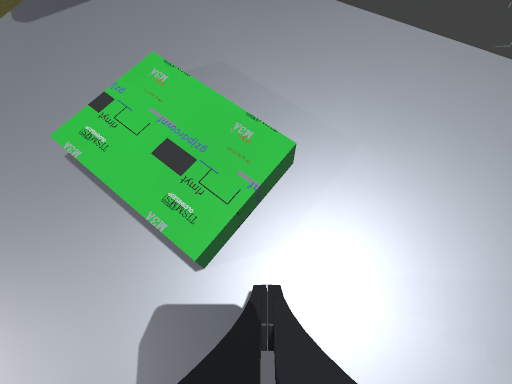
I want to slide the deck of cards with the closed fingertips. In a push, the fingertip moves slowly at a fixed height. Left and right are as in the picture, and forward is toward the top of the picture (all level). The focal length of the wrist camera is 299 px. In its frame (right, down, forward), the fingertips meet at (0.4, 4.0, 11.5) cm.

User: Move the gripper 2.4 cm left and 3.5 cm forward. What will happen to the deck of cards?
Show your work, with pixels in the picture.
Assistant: The push goes from (267, 294) to (211, 208).
In the picture, it goes mostly up.
The center of mass is at (176, 150).
The push's line passes through the center of mass.
Pushing up, through the center of mass, slides it with almost no turn.
Answer: It slides along with almost no turn.

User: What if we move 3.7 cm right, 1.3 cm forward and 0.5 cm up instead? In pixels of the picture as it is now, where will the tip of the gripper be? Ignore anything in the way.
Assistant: (363, 258)

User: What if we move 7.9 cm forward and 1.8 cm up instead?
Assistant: (264, 100)
